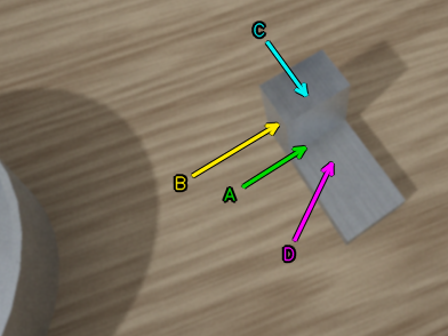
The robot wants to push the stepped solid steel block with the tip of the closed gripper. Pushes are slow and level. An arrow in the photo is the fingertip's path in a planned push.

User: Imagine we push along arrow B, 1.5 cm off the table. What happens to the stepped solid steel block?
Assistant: It slides, and turns clockwise by about 10° (seen from above).
